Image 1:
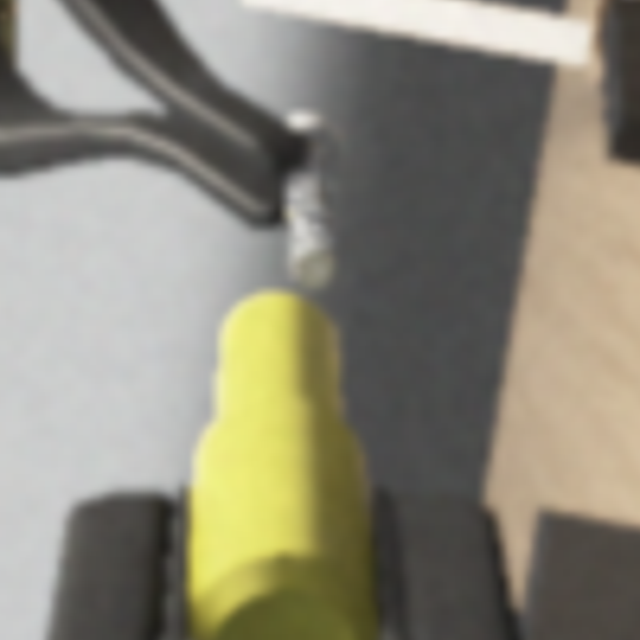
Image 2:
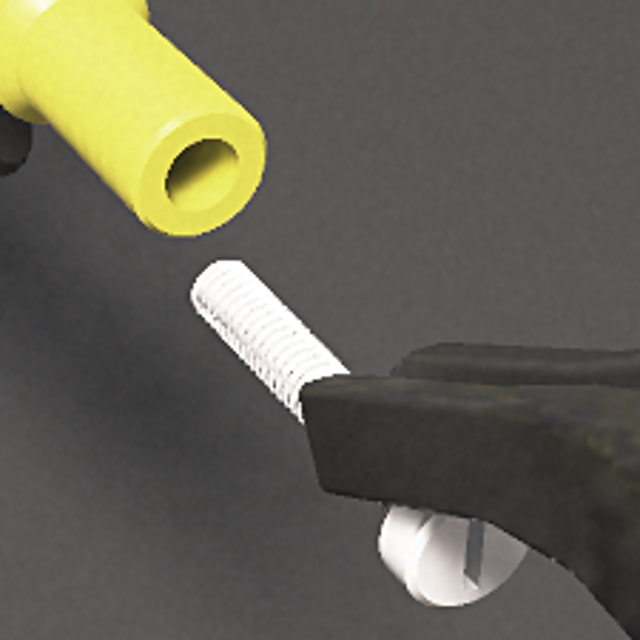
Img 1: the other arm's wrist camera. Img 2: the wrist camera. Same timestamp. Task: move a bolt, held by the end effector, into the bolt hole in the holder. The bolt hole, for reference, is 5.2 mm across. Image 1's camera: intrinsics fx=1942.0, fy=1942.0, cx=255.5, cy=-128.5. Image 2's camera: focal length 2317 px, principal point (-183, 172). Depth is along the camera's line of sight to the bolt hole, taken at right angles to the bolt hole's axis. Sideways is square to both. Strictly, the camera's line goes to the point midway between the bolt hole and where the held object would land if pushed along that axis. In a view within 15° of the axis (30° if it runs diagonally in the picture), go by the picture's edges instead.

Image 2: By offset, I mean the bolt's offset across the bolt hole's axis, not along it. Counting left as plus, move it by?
-4.1 mm
